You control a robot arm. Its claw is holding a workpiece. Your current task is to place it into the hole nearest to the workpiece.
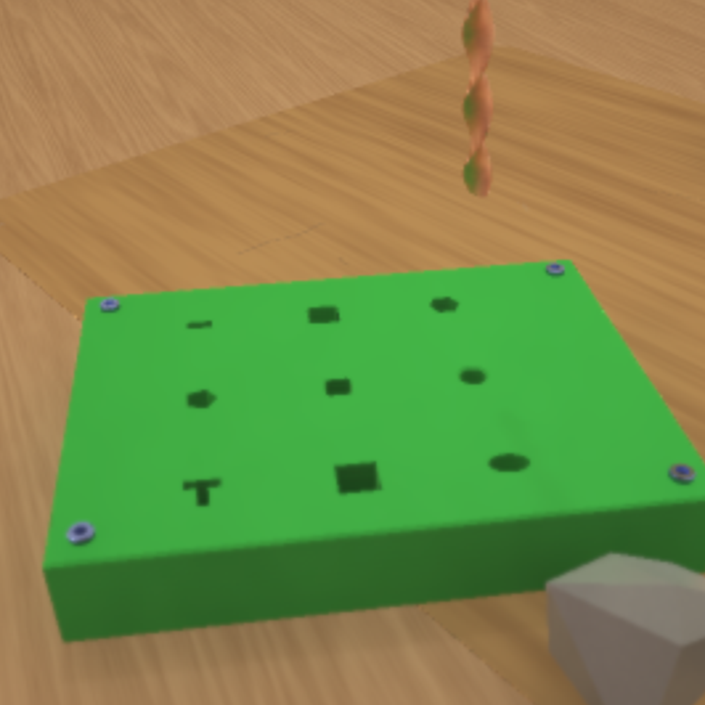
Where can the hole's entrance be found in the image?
(473, 374)

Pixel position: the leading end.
(476, 191)

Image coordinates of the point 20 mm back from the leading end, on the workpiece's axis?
(477, 80)

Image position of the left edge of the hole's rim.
(459, 373)

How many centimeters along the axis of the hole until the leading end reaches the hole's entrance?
3.67 cm

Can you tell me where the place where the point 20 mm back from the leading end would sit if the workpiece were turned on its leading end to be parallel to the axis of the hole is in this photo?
(485, 72)

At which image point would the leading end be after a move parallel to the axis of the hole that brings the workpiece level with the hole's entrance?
(464, 370)

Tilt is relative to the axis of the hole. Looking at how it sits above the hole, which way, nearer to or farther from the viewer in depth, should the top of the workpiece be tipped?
Away from the viewer

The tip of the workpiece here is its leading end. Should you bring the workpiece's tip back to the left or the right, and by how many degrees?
The left, 3.0°

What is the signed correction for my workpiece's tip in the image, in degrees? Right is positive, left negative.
-3.0°

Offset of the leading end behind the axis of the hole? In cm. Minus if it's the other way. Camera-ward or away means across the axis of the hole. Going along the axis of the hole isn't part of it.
+0.12

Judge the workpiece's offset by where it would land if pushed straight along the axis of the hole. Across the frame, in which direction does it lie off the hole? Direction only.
left

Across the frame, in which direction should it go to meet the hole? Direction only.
right
